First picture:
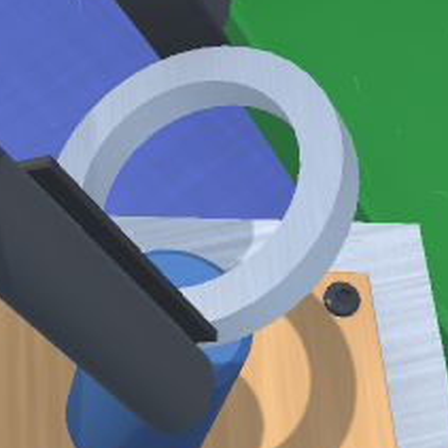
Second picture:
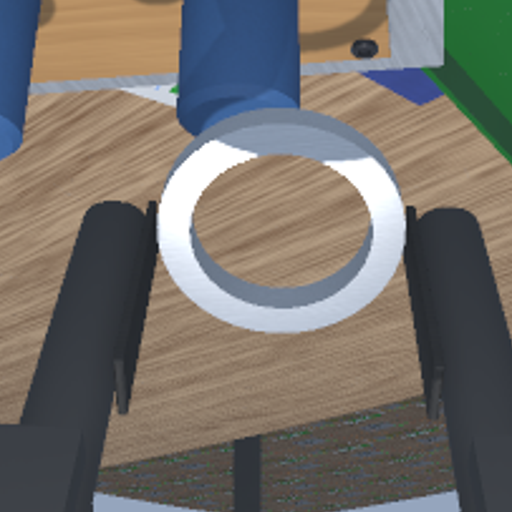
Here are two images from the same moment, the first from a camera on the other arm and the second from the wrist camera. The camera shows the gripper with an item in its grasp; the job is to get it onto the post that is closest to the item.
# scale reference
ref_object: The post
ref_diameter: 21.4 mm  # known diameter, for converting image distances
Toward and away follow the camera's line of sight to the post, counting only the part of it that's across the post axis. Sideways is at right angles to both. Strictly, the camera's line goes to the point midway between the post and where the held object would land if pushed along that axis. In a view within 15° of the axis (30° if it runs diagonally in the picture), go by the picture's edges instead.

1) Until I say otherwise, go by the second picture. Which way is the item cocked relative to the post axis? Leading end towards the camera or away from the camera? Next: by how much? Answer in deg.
away, 34 deg

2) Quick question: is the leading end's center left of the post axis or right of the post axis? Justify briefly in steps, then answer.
Leading end at (281, 215), post at (238, 124)
Gap along the axis ≈ 17.1 mm
Pushed straight on, it lands at (281, 125)
Its miss has a component of 42.6 px right
Scale that way ≈ 5.83 px/mm
Offset = 42.6 / 5.83 = 7.3 mm
Answer: right
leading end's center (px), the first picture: (205, 204)
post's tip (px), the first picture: (175, 315)
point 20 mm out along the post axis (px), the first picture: (204, 244)
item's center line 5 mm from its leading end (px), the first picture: (189, 185)
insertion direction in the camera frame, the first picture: [-0.06, 0.55, 0.83]
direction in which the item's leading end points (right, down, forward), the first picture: [0.50, 0.52, 0.69]
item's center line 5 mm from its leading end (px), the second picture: (281, 231)
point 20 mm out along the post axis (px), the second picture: (236, 230)
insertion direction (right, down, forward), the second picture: [-0.01, -0.85, 0.52]
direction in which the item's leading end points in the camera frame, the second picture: [0.00, -0.41, 0.91]
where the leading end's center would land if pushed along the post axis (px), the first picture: (181, 267)
